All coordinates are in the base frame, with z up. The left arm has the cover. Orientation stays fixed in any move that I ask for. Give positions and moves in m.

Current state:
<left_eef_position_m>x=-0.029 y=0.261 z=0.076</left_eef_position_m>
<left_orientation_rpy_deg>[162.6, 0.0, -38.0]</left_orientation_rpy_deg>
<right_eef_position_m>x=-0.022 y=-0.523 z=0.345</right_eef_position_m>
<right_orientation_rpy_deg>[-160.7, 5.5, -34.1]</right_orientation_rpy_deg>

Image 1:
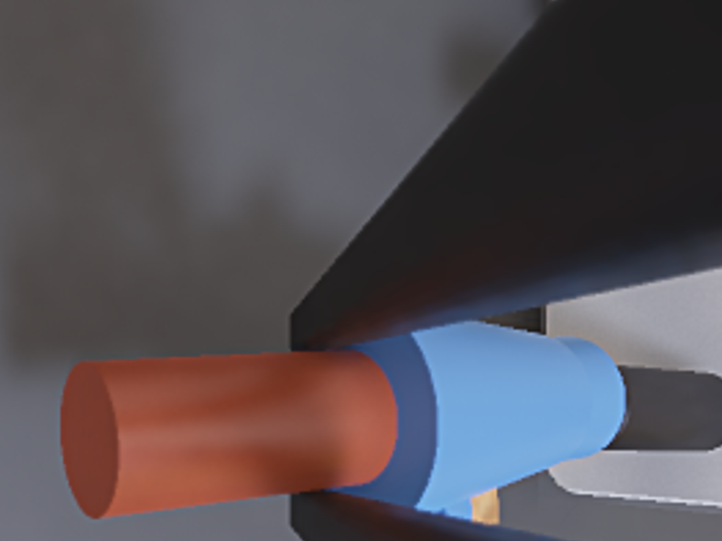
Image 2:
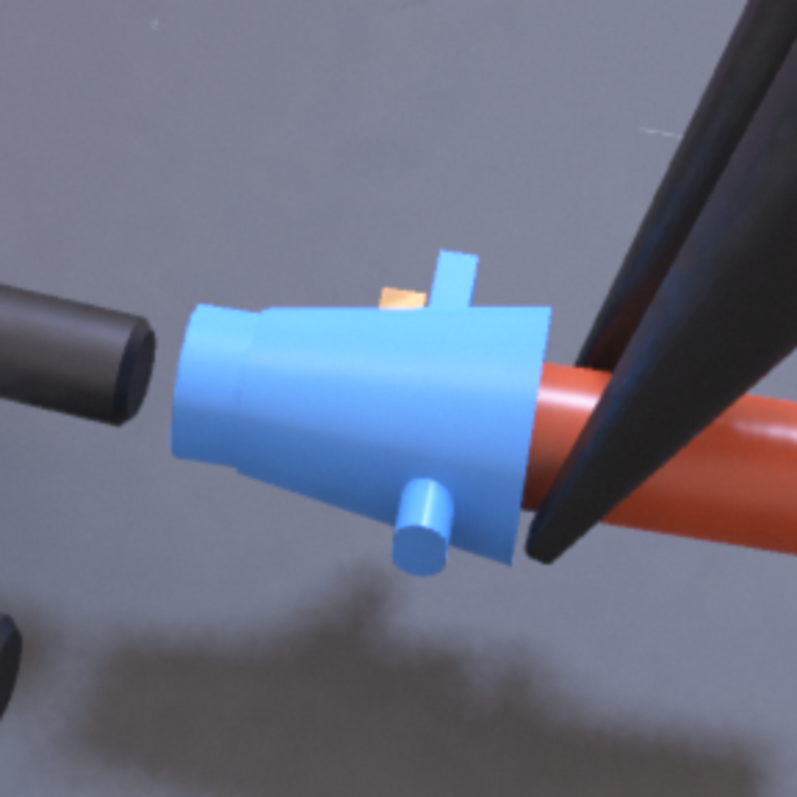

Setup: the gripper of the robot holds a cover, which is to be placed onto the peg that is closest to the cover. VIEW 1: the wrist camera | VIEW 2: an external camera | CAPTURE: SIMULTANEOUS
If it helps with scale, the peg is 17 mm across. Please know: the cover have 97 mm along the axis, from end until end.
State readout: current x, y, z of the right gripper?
x=-0.022 y=-0.523 z=0.345
